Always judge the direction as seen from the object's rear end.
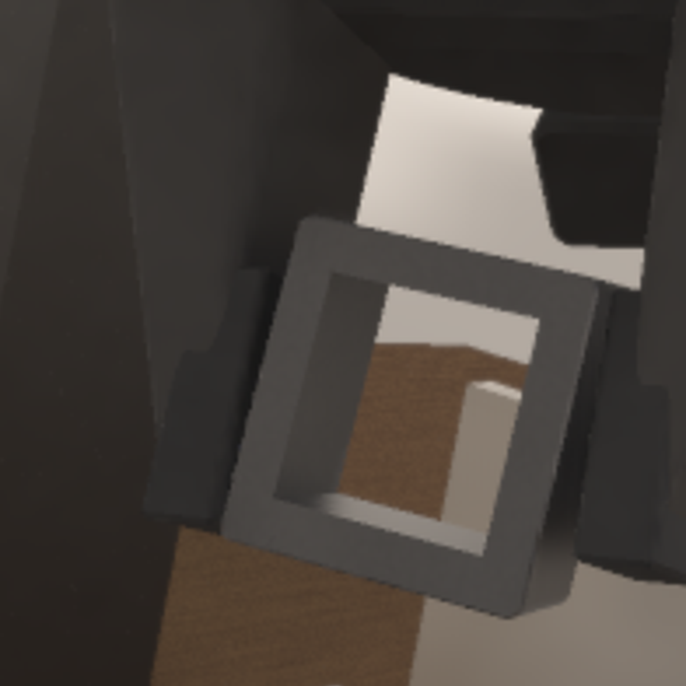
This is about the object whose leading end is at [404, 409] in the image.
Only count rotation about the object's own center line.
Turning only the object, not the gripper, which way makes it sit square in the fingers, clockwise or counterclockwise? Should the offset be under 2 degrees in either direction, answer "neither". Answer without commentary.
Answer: Clockwise
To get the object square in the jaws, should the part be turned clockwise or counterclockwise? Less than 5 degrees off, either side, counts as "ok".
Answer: Clockwise
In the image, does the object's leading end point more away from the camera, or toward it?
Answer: Toward
